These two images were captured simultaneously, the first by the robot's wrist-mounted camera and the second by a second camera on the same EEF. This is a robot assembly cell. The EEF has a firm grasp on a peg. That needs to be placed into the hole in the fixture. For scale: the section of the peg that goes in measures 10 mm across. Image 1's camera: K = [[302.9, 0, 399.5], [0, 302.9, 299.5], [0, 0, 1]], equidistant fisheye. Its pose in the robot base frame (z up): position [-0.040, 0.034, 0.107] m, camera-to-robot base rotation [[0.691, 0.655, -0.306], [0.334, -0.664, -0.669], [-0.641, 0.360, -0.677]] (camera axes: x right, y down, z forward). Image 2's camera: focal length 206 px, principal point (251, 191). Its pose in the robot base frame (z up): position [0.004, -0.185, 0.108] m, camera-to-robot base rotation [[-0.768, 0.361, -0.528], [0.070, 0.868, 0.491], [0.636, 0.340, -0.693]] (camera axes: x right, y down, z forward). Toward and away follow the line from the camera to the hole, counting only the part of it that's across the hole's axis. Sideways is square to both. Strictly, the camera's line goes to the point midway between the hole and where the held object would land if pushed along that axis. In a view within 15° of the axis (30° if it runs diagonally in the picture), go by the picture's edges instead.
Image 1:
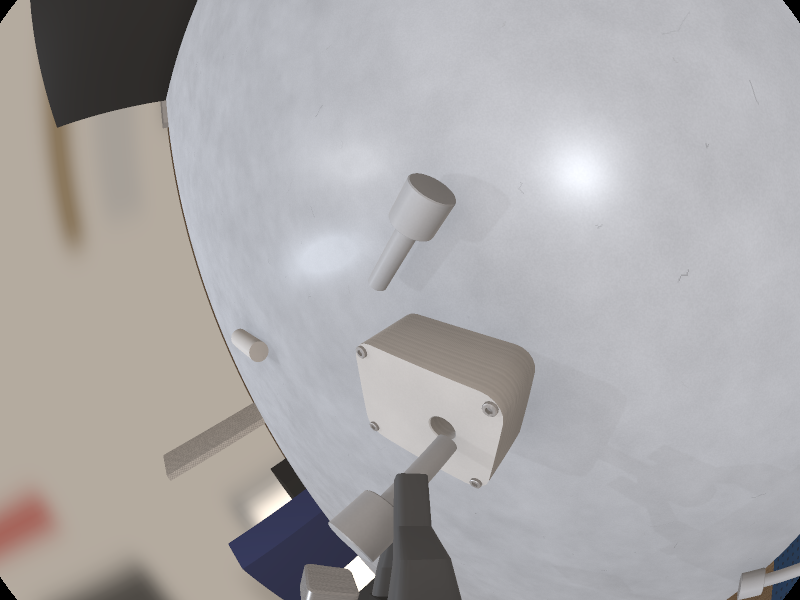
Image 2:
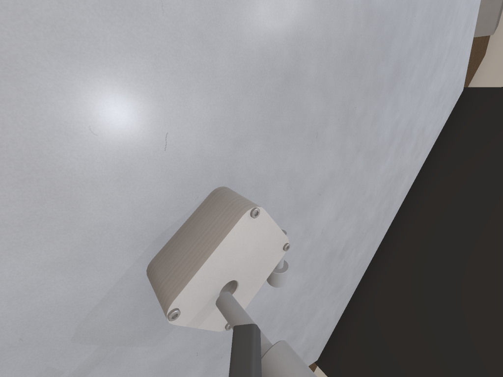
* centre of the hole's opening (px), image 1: (442, 428)
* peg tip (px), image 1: (446, 443)
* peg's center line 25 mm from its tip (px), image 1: (409, 485)
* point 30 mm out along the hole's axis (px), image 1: (395, 477)
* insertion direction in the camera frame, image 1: [0.64, -0.36, 0.68]
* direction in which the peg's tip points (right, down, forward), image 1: [0.64, -0.38, 0.67]
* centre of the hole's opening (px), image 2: (229, 290)
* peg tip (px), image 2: (223, 299)
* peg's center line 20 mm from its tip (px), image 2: (244, 327)
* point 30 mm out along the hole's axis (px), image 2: (263, 331)
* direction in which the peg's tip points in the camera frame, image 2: [-0.62, -0.33, 0.71]
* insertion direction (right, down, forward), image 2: [-0.64, -0.34, 0.69]
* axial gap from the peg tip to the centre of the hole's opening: 2.9 mm
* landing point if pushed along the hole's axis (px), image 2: (220, 295)
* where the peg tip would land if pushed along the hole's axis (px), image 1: (450, 438)
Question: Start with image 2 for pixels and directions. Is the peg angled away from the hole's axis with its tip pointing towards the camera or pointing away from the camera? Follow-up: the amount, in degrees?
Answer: 1° away
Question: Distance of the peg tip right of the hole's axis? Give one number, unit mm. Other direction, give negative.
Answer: -5.3
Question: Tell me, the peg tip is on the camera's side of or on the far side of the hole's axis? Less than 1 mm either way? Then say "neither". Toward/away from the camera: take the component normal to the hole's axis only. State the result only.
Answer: camera's side
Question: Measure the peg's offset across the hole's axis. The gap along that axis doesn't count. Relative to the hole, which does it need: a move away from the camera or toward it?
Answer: away
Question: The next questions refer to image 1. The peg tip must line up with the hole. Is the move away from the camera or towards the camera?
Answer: towards
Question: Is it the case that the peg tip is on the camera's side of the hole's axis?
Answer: no
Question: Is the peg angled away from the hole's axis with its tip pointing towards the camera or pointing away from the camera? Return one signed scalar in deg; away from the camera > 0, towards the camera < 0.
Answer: -1
